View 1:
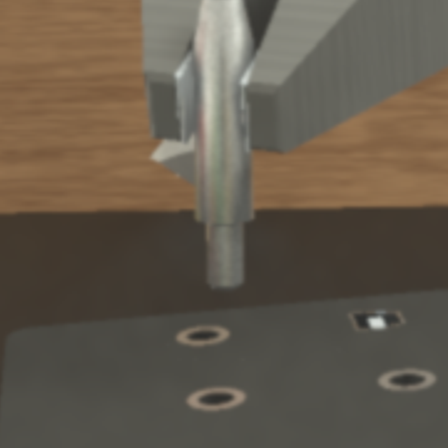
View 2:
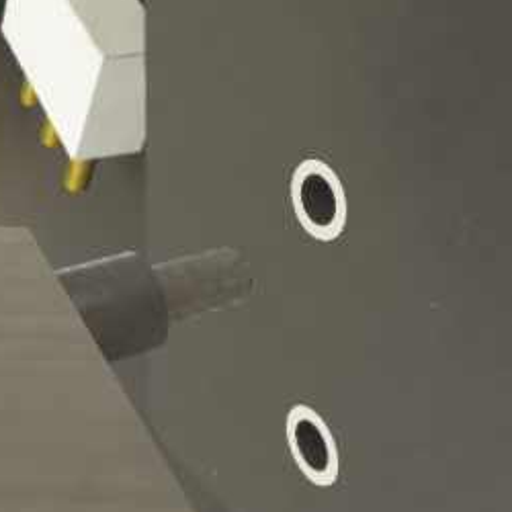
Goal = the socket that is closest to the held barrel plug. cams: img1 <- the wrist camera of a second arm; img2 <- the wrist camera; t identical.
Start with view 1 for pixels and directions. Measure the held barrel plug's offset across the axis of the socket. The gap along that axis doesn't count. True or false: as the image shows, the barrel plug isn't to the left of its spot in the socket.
True
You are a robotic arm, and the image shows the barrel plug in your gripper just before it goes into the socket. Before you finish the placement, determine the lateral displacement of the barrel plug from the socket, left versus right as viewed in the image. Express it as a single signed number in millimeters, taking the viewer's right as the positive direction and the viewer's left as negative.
+2.4 mm
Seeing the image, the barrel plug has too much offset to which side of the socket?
The right
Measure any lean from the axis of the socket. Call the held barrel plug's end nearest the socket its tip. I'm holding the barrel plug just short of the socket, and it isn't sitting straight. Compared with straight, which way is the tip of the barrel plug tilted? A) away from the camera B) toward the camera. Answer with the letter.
B
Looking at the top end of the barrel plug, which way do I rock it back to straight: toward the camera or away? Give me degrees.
Toward the camera, 3°
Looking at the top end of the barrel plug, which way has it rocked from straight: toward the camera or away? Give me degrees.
Away from the camera, 3°
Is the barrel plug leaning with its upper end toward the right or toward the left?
Its upper end is leaning toward the right.
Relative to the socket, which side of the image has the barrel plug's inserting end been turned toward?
Left
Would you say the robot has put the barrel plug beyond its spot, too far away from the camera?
Yes
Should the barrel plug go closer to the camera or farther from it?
Closer
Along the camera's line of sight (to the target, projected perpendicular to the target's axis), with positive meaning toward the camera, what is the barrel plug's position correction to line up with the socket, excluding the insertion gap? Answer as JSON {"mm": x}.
{"mm": 7.8}
